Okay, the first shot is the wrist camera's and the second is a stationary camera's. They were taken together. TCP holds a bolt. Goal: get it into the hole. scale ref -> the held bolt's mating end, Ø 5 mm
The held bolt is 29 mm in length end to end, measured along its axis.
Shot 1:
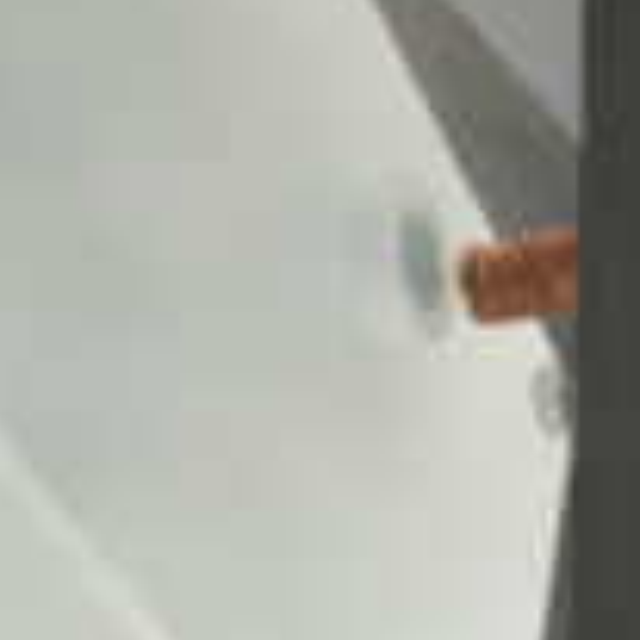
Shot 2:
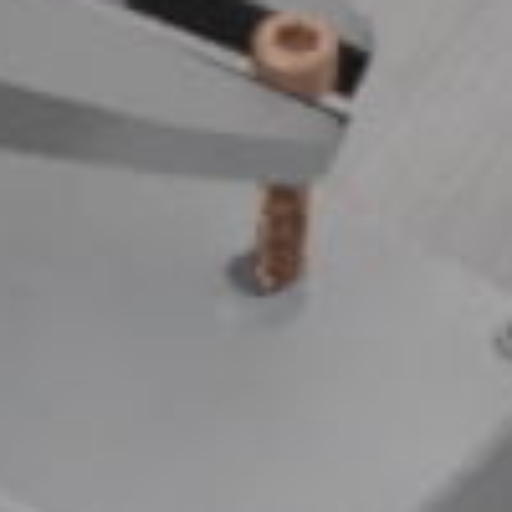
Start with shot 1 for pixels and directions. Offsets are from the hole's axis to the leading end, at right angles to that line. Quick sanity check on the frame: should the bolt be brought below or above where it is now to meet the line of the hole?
Above

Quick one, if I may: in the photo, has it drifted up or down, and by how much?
Down, 2 mm

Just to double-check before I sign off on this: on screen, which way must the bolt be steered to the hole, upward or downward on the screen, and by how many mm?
Upward, 2 mm

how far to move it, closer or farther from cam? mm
closer, 1 mm

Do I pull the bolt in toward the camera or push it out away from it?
Pull it in toward the camera, 1 mm.
